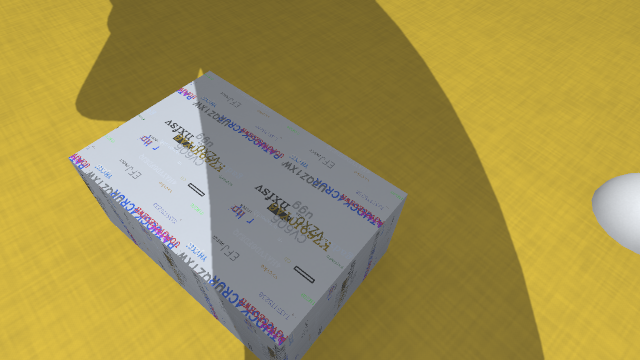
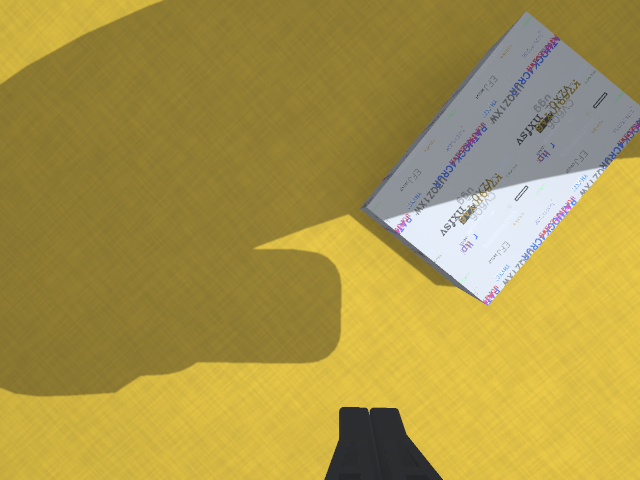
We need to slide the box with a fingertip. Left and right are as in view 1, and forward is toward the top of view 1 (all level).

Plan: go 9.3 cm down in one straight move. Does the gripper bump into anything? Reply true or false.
false
